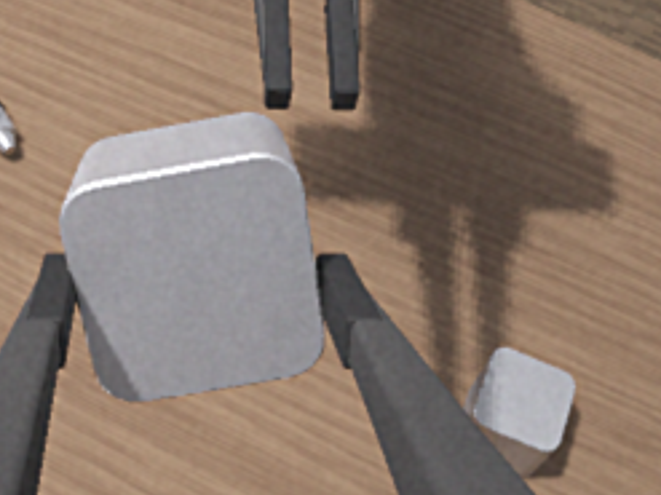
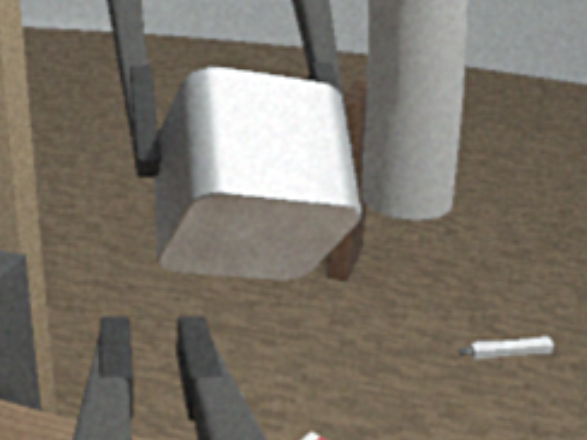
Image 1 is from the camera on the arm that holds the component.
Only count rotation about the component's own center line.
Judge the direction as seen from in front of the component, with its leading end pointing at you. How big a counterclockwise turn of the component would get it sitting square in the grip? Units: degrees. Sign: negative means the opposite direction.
12

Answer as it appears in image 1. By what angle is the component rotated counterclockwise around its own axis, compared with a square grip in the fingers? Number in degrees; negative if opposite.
12

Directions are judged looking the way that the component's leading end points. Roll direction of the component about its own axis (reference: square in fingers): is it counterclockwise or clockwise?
Counterclockwise
